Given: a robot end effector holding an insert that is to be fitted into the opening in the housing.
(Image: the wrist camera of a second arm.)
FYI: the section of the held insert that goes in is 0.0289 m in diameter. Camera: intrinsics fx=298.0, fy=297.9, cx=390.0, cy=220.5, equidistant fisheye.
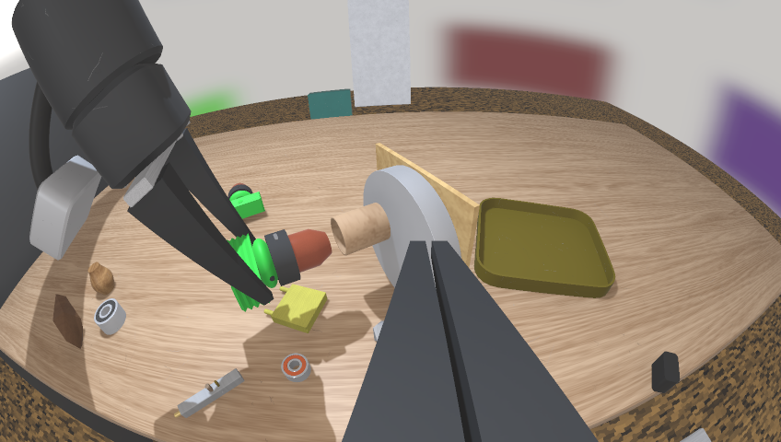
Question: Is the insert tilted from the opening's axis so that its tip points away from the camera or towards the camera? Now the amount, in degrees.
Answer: 2° away
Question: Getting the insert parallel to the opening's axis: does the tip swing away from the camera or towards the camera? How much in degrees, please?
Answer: 2° towards
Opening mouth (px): (338, 236)
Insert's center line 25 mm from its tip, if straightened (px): (296, 254)
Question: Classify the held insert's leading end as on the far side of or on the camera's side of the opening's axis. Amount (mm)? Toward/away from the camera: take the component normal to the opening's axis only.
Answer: Hard to tell from this view: somewhere between 14 mm to the camera's side and 1 mm to the far side. I'd look again from closer, or from another side.
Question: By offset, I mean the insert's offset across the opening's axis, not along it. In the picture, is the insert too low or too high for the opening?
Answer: It's too low in the picture.
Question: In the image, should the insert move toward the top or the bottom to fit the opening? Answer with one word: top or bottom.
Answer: top
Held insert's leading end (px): (327, 242)
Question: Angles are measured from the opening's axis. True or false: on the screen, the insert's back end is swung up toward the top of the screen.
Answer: True
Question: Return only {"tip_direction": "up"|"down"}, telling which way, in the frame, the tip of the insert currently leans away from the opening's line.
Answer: {"tip_direction": "down"}
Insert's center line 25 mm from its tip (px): (296, 253)
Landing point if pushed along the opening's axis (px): (340, 238)
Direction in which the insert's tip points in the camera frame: [0.86, -0.28, 0.43]
